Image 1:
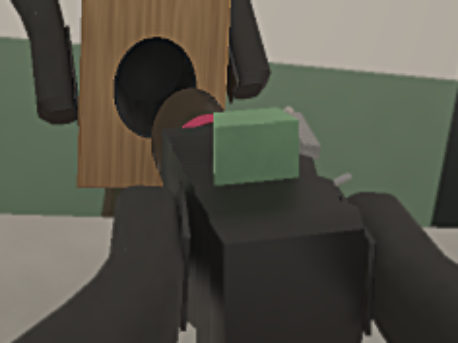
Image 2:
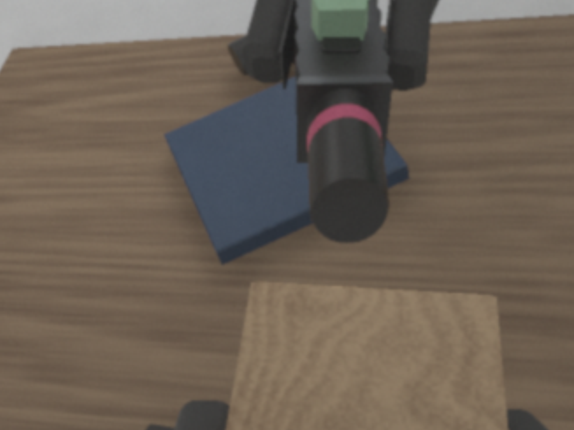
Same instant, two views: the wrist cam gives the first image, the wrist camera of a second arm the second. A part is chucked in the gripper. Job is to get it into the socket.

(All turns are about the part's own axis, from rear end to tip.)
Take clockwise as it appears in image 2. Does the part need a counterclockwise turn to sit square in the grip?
yes
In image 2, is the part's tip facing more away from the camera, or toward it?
toward
